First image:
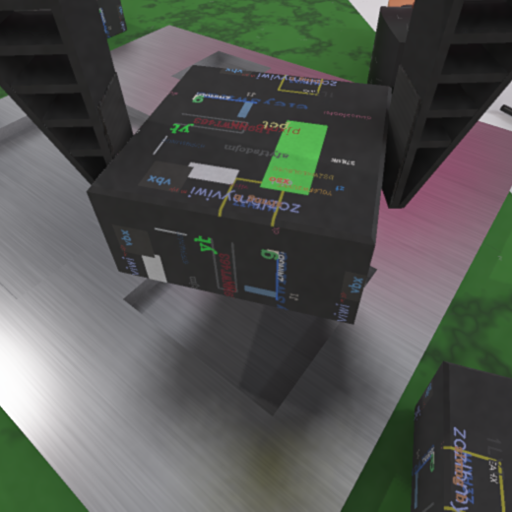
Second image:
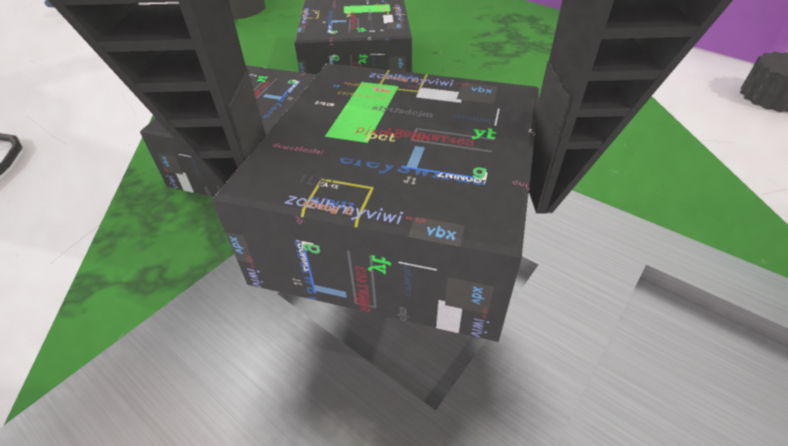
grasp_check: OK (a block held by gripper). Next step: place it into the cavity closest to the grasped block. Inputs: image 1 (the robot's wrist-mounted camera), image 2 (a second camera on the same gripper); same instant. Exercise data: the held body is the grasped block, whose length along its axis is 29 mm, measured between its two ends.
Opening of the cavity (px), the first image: (253, 283)
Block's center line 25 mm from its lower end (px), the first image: (260, 142)
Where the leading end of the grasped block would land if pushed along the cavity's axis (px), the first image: (262, 275)
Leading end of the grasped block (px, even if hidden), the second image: (399, 224)
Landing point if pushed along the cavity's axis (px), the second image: (400, 287)
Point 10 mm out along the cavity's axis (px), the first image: (252, 264)
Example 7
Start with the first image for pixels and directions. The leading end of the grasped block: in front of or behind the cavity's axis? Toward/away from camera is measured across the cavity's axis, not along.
Behind
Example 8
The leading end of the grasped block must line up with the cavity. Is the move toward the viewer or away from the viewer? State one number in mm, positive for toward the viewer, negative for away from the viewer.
3.3
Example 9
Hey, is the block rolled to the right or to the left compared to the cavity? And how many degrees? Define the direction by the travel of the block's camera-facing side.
Right, 22°
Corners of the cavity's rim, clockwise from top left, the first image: (122, 299), (240, 198), (377, 269), (272, 416)
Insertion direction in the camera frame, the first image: [0.02, 0.71, 0.71]
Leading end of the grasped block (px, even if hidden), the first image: (261, 215)
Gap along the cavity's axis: 28.1 mm
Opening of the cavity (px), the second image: (410, 278)
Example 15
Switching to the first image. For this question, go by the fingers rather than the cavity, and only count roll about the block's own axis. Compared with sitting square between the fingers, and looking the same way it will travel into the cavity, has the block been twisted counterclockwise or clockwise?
clockwise
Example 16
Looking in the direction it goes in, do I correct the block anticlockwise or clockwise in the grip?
anticlockwise
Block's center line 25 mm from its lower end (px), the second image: (398, 146)
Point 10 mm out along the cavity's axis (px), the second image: (411, 258)
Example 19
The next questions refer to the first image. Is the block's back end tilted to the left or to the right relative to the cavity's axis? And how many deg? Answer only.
0°
